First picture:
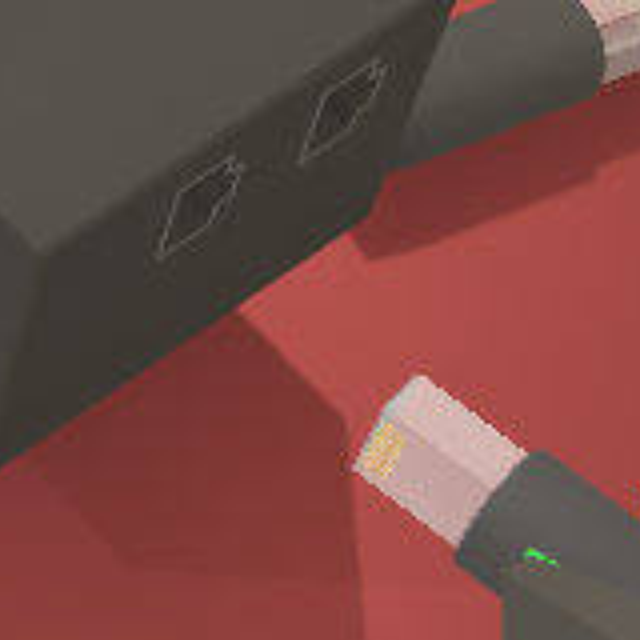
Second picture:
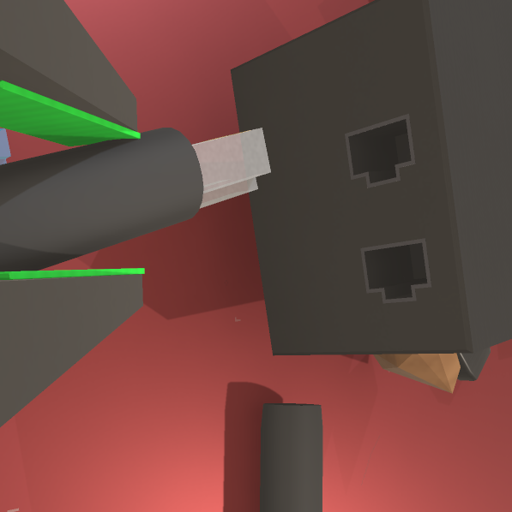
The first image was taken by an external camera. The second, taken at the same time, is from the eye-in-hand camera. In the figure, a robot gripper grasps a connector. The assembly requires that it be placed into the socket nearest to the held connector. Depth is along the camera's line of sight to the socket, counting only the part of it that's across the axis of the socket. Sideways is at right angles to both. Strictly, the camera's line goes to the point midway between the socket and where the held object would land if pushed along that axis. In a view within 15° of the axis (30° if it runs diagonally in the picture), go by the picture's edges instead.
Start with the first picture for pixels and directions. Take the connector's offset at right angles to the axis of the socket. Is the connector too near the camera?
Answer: No
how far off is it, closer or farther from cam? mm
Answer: farther, 2.5 mm
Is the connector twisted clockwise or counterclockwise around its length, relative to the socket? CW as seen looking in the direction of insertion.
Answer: Clockwise
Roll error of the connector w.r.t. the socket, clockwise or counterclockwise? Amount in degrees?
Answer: 5 degrees clockwise
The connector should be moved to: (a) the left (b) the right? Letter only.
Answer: b
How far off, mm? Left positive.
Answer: 1.5 mm
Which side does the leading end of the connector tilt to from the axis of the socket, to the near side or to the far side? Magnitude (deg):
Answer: 6 degrees to the near side
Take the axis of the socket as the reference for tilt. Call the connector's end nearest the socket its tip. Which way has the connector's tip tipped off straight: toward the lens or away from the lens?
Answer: Toward the lens, by 6°.
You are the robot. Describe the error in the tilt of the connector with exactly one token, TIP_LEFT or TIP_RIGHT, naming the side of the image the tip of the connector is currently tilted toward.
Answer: TIP_LEFT
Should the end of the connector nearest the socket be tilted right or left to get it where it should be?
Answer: right
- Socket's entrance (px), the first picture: (194, 207)
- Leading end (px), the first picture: (385, 420)
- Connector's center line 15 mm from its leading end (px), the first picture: (494, 503)
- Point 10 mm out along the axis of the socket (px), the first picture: (255, 268)
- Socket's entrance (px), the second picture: (378, 148)
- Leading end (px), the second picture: (240, 155)
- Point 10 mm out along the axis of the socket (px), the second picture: (344, 148)
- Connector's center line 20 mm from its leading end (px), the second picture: (141, 183)
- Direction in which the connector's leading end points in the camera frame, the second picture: [0.74, -0.34, 0.58]
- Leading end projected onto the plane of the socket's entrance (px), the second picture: (365, 152)
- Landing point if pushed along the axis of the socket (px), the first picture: (190, 222)
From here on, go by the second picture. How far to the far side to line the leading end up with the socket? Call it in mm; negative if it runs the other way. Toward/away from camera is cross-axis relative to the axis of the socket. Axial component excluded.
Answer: -2.8
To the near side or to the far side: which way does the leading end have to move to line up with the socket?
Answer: Near side
